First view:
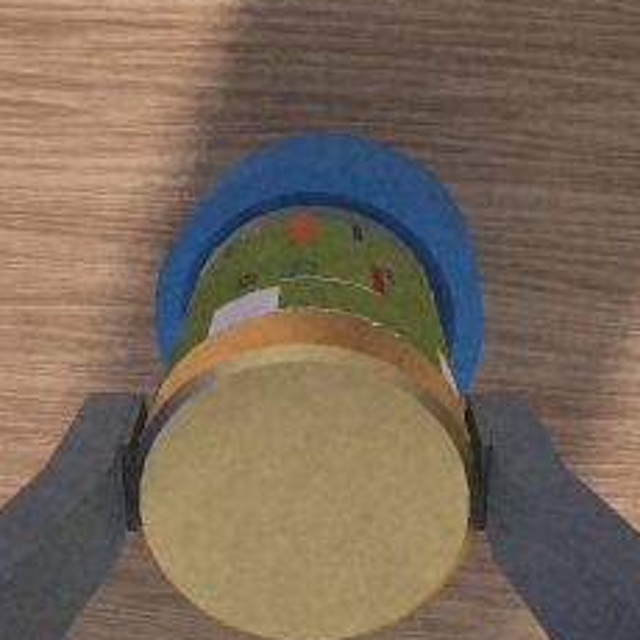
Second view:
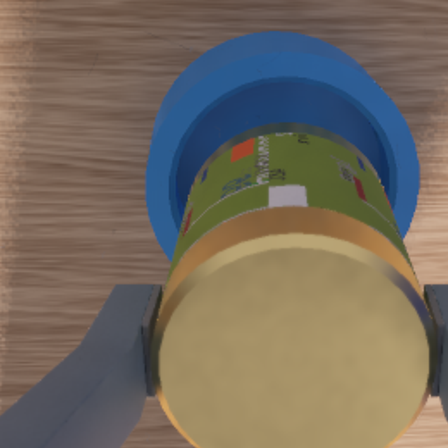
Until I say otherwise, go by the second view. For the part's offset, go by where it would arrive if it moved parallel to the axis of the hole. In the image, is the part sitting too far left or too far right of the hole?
Left
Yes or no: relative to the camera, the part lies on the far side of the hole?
Yes
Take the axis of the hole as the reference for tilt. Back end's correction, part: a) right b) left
a
